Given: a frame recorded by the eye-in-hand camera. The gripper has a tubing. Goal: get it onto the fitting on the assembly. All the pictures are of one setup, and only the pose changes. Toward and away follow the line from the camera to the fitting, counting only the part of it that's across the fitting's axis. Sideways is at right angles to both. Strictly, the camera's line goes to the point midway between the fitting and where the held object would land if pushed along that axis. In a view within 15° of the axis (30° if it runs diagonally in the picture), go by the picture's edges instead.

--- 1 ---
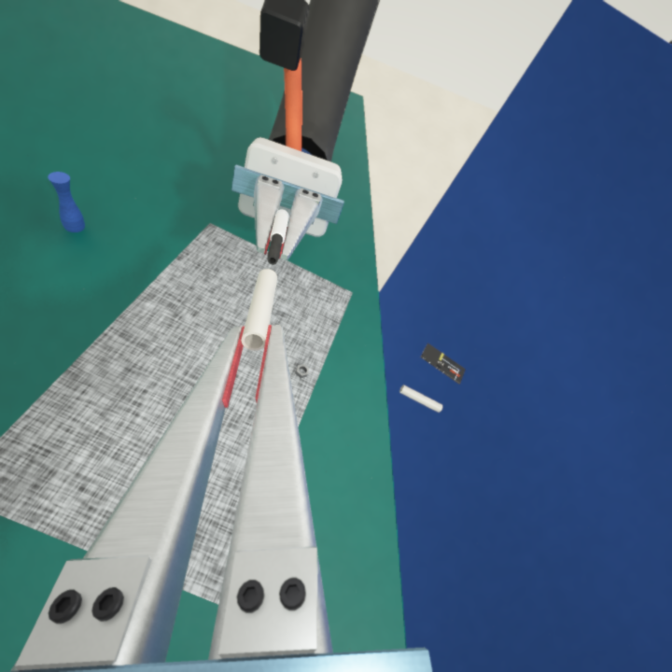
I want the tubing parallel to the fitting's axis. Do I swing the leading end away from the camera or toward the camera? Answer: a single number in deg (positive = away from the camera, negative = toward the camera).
0
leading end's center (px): x=267, y=277
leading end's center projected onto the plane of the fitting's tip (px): x=271, y=262

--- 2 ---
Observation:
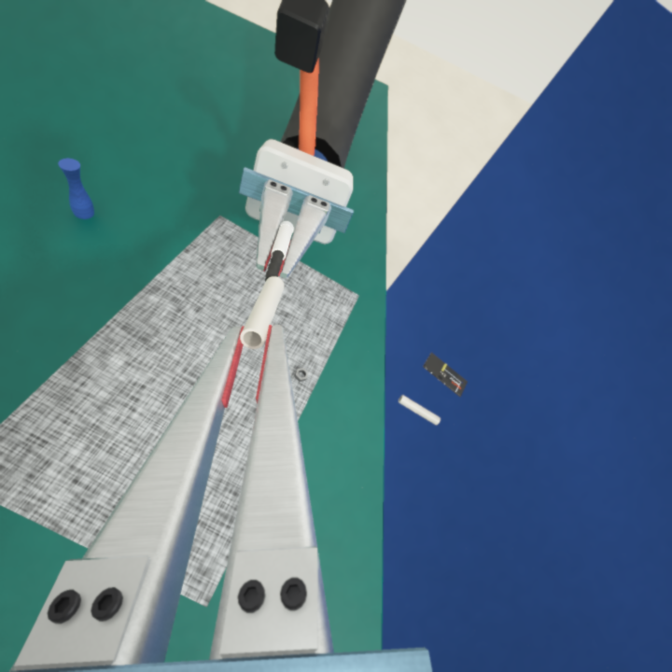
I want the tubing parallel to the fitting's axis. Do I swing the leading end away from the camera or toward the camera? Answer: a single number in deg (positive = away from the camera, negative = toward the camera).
-8
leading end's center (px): x=274, y=284
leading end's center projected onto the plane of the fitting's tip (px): x=276, y=279
